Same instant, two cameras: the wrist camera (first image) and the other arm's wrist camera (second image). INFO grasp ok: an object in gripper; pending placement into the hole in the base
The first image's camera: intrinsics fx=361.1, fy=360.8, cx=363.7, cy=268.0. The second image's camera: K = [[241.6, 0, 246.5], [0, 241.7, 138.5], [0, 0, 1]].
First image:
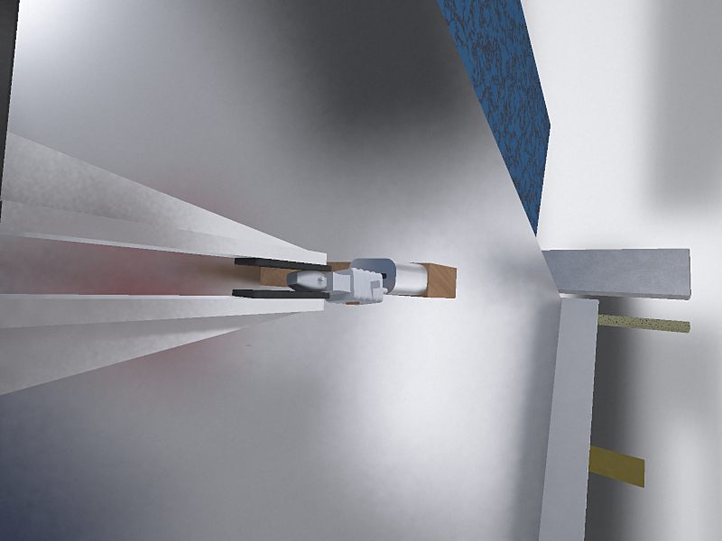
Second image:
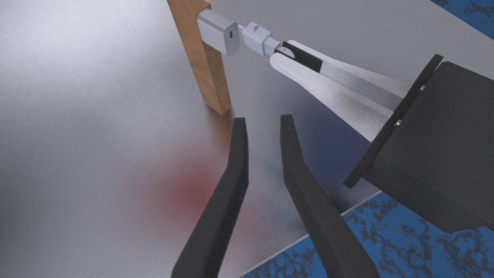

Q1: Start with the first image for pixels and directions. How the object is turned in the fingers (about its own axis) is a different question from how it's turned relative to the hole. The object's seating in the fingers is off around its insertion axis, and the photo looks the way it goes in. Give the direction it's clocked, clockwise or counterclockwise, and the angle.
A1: counterclockwise, 9°

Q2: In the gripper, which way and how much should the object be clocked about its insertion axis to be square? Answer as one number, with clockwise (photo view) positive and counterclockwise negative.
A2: 9°

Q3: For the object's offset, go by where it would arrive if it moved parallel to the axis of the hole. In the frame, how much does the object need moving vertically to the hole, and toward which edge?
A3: 8 mm, toward the top edge

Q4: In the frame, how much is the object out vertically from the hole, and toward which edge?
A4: 8 mm, toward the bottom edge

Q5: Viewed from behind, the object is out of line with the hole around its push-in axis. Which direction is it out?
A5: Counterclockwise

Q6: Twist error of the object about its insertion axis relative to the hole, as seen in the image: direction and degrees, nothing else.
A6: counterclockwise 9°

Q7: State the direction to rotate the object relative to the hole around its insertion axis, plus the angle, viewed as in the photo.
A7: clockwise, 9°

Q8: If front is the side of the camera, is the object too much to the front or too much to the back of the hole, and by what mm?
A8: Too much to the front, 4 mm.

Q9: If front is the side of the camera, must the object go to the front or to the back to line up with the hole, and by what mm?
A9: To the back, 4 mm.

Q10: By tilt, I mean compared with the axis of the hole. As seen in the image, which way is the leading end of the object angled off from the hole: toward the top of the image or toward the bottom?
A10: bottom

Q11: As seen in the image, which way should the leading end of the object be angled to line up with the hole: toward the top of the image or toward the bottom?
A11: top

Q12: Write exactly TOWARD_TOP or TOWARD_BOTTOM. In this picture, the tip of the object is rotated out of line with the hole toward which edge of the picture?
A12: TOWARD_BOTTOM
